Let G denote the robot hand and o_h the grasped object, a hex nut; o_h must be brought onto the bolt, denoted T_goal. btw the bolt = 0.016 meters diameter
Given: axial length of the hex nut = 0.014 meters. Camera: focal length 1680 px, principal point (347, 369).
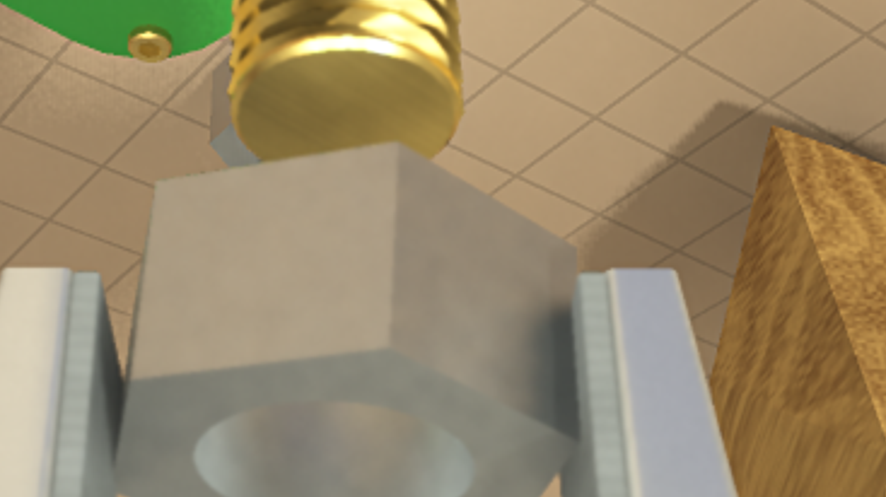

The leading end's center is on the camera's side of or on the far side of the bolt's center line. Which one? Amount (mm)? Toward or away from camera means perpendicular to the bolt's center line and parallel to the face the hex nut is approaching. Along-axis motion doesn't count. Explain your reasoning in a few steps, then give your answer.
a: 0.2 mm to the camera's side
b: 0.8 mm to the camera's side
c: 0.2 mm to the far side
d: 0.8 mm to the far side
Leading end at (346, 275), bolt at (345, 119)
Gap along the axis ≈ 11.8 mm
Pushed straight on, it lands at (345, 127)
Its miss has a component of 7.1 px away from the camera
Scale that way ≈ 9.37 px/mm
Offset = 7.1 / 9.37 = 0.8 mm
So: d
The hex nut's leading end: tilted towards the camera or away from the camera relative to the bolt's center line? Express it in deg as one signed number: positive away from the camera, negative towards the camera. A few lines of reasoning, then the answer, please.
If it were straight, the hex nut would be seen about 57° from end-on
It's seen about 57° from end-on
Its rear end leans 57 - 57 = 0°
So: 0
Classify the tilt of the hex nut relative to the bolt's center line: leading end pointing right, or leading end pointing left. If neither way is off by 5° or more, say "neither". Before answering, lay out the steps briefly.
Leading end at (346, 275)
10 mm back along its center line: (337, 414)
If it were straight, that would be at (346, 413)
The difference has a component of 8.8 px left
At about 16.52 px/mm, that's 8.8 / 16.52 = 0.5 mm
Its rear end leans asin(0.5 / 10) = 3° that way, so its leading end points right
So: neither
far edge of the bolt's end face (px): (346, 184)
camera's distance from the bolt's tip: 11.3 cm
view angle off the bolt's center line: 52°
